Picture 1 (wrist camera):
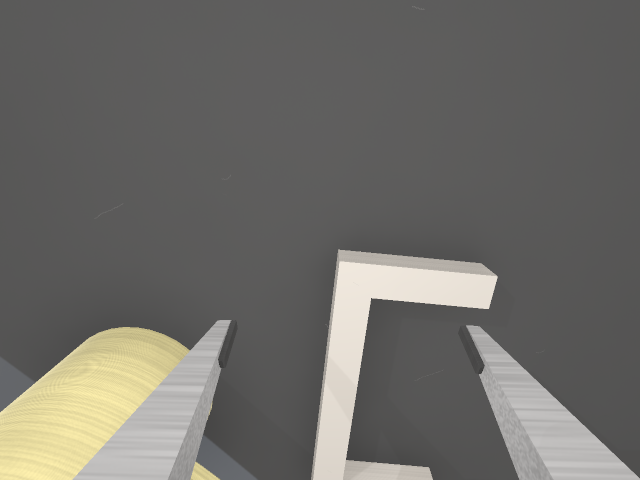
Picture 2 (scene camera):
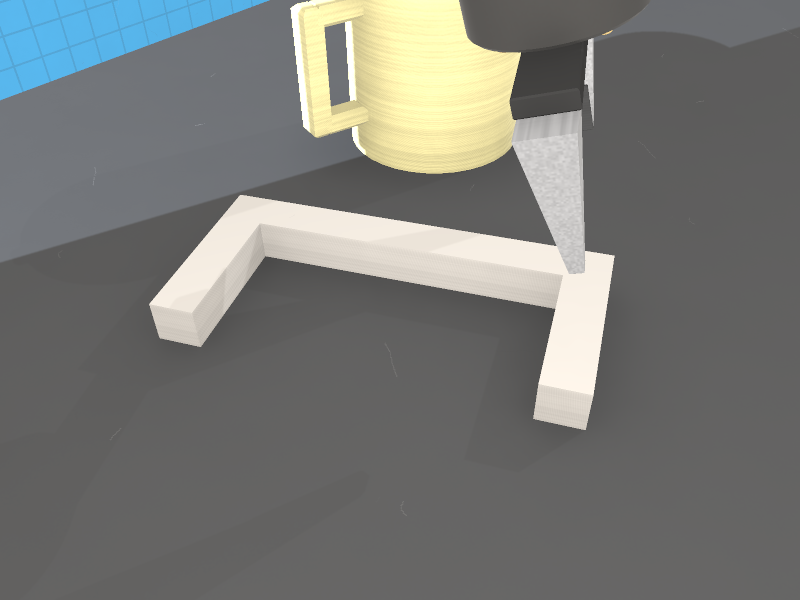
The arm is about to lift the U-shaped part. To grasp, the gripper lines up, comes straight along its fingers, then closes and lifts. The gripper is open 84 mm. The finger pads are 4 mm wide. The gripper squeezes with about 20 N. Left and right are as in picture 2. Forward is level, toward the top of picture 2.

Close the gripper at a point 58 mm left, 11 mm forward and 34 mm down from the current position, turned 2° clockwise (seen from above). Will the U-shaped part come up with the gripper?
Yes
